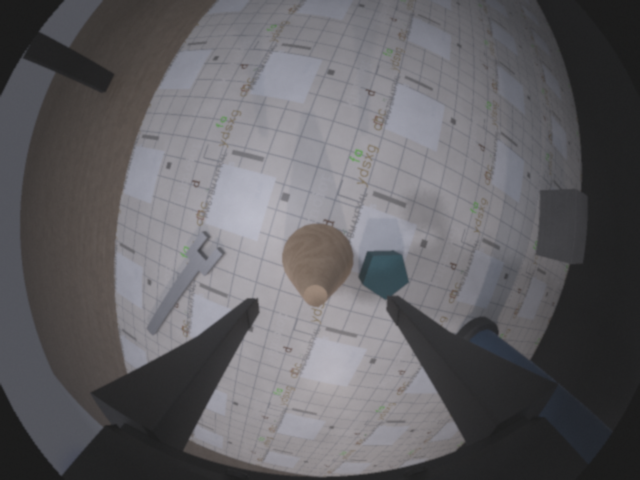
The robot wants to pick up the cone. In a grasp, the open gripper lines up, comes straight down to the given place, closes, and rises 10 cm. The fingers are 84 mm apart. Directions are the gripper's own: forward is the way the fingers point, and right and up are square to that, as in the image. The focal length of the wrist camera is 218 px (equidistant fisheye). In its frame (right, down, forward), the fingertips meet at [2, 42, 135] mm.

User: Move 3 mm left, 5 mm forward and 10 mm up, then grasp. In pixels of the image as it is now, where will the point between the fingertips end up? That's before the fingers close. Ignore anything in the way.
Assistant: [317, 289]

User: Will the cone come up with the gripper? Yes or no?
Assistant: Yes

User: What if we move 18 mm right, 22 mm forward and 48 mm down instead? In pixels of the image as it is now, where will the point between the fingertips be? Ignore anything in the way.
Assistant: [345, 346]

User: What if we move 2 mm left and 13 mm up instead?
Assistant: [319, 287]
